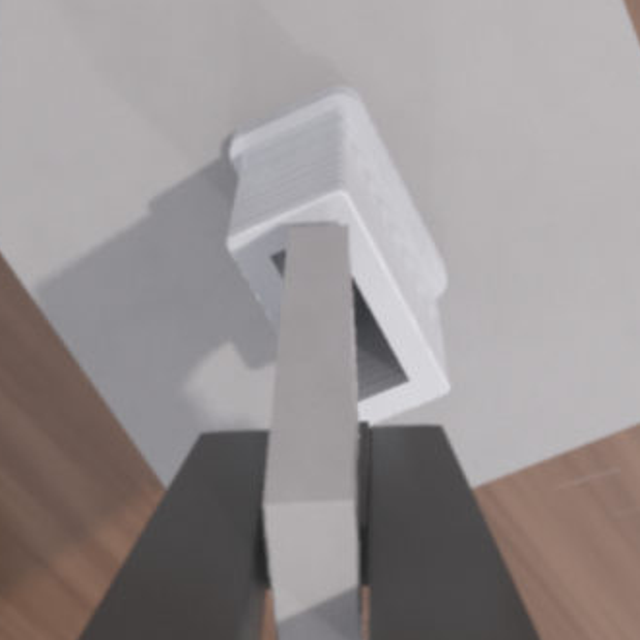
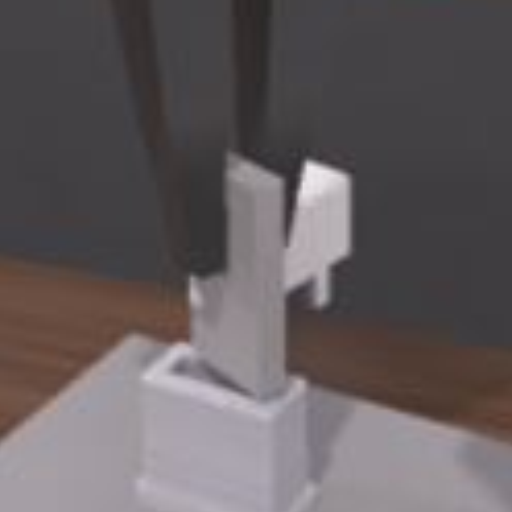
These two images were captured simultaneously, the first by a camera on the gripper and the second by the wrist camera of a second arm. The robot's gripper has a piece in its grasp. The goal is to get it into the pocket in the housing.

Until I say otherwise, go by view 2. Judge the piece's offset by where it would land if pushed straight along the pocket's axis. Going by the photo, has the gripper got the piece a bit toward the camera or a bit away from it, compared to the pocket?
A bit toward the camera, 1.2 mm.
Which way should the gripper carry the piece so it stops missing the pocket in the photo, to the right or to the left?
It should carry it to the left.
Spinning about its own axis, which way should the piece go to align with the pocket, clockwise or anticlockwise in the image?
It should go anticlockwise.
